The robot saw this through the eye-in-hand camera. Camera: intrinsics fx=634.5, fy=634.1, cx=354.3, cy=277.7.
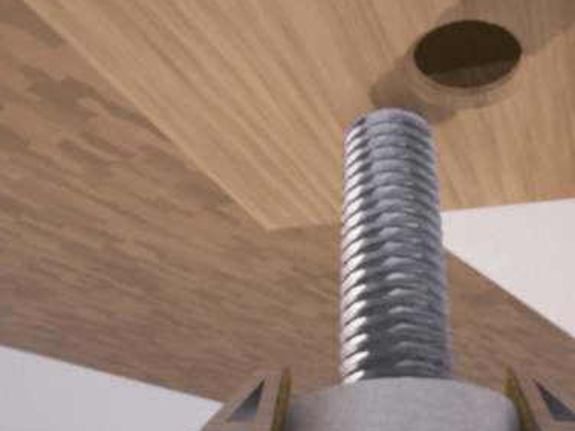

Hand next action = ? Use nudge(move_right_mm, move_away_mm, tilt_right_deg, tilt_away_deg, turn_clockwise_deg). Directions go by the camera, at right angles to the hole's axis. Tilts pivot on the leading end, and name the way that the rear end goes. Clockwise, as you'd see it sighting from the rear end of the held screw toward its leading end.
nudge(14.9, -17.5, -5, 9, 0)
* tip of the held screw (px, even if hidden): [388, 138]
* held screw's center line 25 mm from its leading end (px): [392, 234]
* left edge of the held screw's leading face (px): [346, 140]
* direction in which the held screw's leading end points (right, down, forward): [0.00, -0.86, 0.52]
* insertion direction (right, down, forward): [0.08, -0.92, 0.38]
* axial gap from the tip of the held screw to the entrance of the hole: 4.1 mm
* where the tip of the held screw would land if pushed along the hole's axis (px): [389, 122]
